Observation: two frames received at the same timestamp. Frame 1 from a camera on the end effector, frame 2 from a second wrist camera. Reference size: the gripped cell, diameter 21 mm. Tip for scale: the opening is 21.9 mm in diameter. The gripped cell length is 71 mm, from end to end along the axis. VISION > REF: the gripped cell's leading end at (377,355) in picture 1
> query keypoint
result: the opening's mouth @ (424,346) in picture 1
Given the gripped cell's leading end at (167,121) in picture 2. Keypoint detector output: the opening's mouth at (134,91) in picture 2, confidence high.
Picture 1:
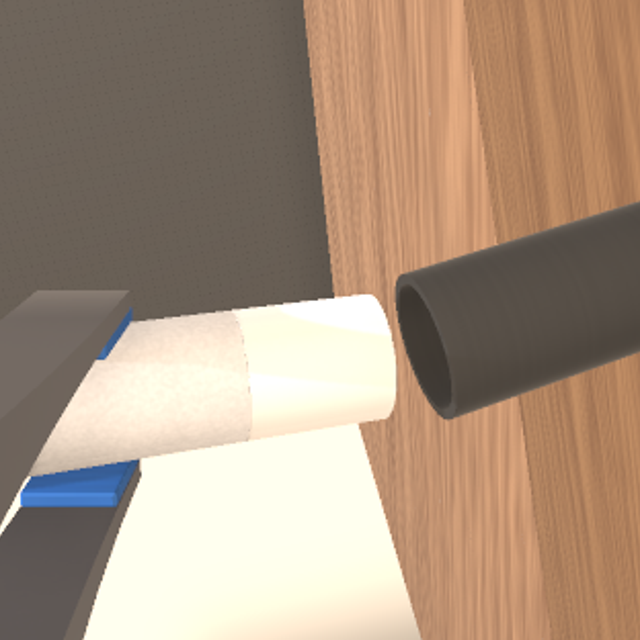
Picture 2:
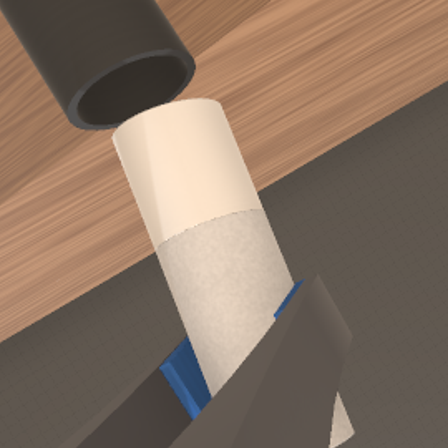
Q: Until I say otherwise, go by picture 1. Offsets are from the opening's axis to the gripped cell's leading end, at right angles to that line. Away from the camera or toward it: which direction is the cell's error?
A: Away from the camera.
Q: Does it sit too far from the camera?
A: Yes.
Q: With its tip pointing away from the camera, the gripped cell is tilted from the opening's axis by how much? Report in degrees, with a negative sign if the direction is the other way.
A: 5.2
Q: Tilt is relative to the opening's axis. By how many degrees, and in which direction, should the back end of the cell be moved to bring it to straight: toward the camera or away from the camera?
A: 5.2°, away from the camera
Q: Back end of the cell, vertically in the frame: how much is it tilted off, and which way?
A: 9.6°, up
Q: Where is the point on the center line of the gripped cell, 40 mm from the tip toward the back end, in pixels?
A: (133,390)
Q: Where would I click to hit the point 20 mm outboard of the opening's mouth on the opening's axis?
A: (310,384)
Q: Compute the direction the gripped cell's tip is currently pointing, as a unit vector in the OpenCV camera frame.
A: [0.94, -0.08, 0.33]
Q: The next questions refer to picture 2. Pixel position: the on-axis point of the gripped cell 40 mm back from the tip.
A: (242,310)
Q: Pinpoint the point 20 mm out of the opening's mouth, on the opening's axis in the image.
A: (187,174)
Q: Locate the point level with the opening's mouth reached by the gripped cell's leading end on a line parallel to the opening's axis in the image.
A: (148,92)
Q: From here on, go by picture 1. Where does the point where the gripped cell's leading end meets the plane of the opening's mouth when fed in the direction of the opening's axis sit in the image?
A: (416,342)
